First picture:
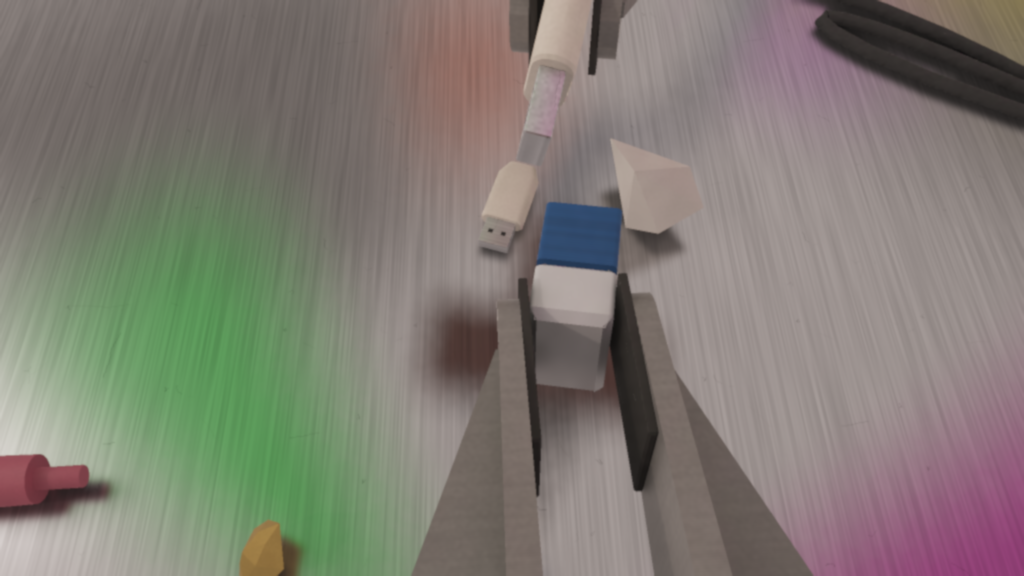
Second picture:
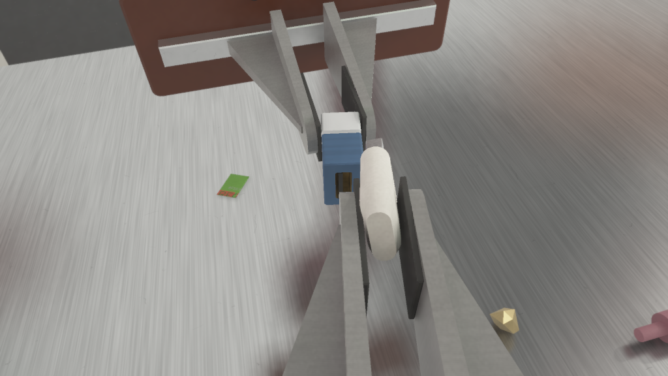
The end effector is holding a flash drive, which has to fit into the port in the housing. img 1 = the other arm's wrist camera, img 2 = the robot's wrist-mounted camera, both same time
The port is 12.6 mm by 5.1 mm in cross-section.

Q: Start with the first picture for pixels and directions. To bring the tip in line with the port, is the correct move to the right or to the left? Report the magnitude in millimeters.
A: 11 mm right

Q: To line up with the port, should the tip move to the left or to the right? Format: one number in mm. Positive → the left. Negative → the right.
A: -11

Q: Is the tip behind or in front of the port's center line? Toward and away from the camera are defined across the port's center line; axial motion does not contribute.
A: in front

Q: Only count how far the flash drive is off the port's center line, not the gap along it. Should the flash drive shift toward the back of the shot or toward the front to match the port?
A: Toward the back

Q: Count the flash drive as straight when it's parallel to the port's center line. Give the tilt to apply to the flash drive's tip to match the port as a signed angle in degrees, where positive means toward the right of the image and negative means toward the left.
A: +3°

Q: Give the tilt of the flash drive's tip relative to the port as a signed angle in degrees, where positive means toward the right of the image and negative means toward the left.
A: -3°

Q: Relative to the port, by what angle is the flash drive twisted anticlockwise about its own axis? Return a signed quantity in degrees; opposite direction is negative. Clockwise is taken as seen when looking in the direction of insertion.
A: +11

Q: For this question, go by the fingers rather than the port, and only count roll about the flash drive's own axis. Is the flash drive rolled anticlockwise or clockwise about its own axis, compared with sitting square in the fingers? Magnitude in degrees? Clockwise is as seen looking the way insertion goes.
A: 10° anticlockwise

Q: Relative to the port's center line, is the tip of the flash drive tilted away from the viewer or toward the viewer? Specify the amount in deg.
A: 25° away

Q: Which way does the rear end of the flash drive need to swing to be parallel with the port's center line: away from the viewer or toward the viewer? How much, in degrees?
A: 25° away

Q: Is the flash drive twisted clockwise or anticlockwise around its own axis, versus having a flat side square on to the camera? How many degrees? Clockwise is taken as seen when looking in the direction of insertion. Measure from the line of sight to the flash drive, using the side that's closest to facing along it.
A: 2° anticlockwise
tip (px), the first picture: (532, 150)
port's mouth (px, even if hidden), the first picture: (581, 244)
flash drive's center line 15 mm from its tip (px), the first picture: (551, 69)
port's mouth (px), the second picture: (343, 185)
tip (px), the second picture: (377, 158)
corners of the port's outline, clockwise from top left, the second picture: (335, 172), (352, 172), (351, 197), (335, 198)
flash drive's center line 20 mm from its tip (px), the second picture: (379, 190)
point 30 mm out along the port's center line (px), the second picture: (349, 269)
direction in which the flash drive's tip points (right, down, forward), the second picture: [0.06, -0.44, 0.89]
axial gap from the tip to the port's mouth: 4 mm
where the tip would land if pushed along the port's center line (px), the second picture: (376, 147)
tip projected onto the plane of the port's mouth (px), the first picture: (529, 167)

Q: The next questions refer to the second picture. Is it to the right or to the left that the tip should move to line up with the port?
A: left
